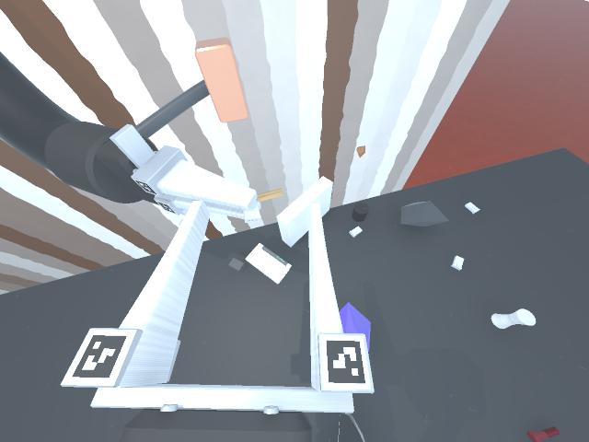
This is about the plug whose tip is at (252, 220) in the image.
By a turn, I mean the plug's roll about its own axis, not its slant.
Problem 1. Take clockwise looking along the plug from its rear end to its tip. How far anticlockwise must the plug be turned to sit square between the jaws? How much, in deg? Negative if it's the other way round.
-18
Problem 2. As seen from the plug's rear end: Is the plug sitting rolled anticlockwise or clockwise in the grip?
anticlockwise
